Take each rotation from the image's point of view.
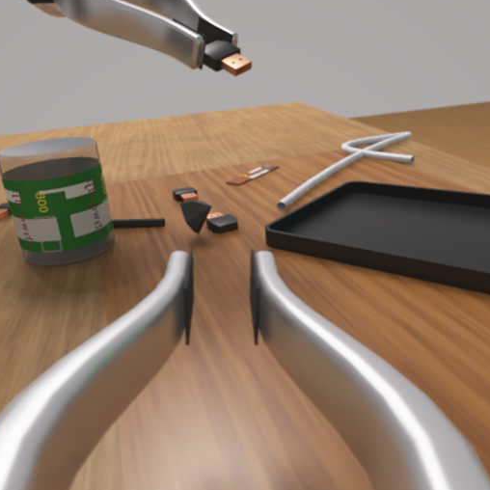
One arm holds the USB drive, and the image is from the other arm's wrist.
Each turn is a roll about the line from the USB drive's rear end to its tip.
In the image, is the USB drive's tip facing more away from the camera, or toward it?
toward

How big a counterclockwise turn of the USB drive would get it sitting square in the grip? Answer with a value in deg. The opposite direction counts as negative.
-14
